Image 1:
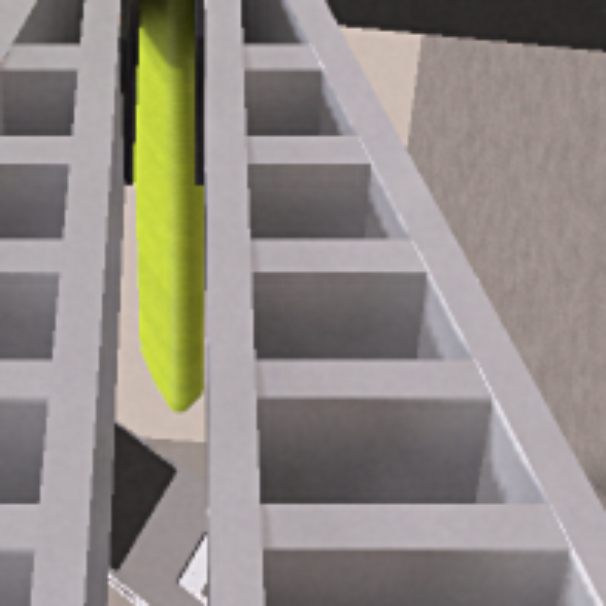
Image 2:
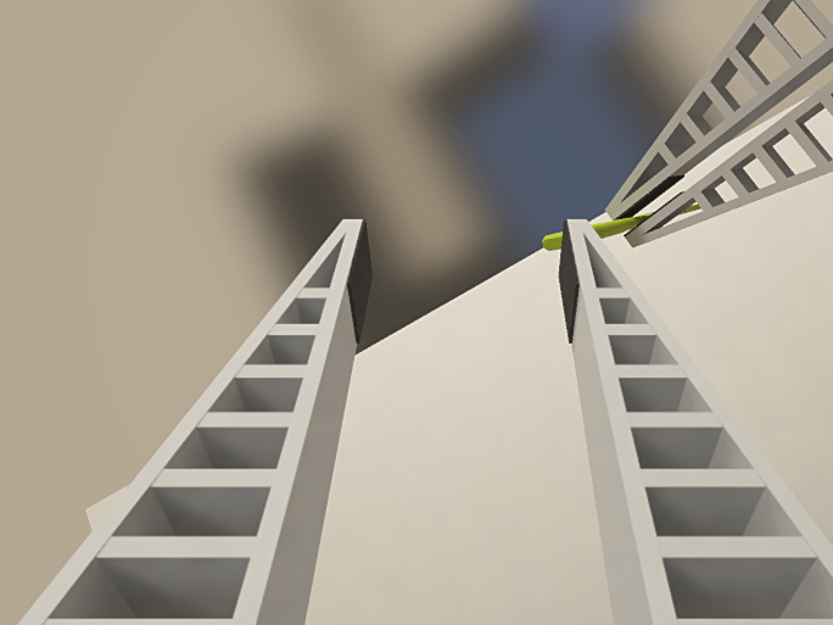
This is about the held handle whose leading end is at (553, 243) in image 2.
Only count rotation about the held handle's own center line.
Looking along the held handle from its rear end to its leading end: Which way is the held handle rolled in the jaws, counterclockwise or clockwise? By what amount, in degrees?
Counterclockwise, 27°

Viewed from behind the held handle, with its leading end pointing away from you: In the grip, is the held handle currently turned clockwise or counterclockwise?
Counterclockwise

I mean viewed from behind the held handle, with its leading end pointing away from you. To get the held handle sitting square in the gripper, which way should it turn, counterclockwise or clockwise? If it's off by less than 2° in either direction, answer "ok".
Clockwise
